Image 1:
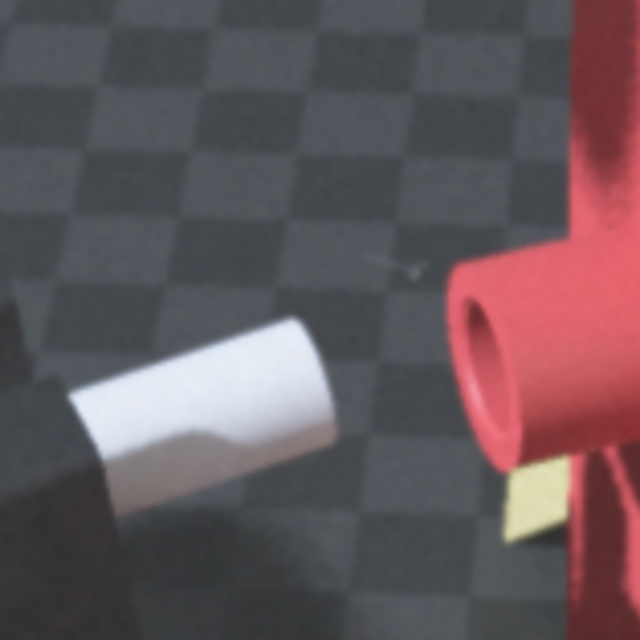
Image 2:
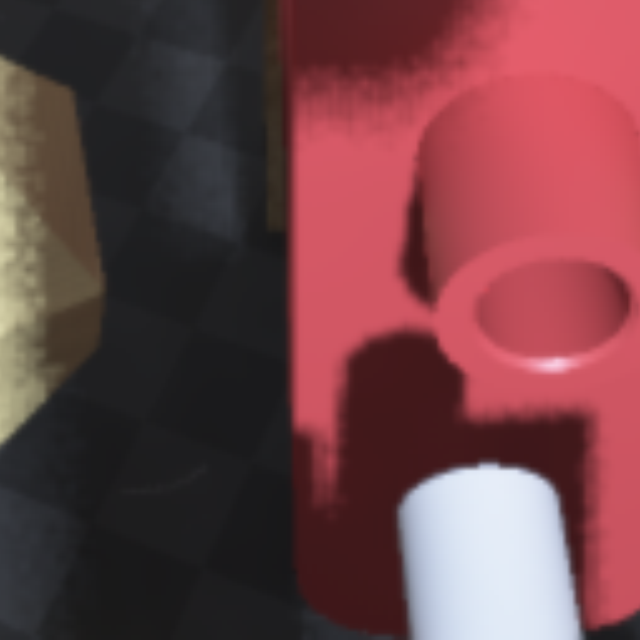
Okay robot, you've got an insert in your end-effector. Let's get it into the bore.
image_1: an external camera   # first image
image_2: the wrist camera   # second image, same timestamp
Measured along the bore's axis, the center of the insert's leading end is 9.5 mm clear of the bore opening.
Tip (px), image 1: (311, 382)
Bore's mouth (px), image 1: (484, 368)
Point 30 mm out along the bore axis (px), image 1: (9, 483)
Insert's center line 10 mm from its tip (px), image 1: (159, 433)
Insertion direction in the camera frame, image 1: [0.95, -0.24, 0.20]
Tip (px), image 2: (478, 511)
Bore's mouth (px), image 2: (554, 315)
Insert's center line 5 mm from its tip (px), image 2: (492, 615)
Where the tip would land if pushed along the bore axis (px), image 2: (459, 343)
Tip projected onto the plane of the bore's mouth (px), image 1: (456, 347)
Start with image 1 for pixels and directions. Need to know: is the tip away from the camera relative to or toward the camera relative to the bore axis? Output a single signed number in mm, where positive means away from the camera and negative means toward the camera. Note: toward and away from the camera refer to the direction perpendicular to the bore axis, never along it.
5.1
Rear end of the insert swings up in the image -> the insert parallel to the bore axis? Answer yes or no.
Yes
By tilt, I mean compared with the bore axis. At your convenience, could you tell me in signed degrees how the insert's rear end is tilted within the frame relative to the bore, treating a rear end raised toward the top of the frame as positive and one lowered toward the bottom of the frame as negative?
-5°
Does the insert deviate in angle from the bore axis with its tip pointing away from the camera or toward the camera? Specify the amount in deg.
Toward, 1°
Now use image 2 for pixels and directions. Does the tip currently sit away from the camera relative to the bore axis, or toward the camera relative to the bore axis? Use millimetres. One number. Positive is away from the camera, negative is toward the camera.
1.4
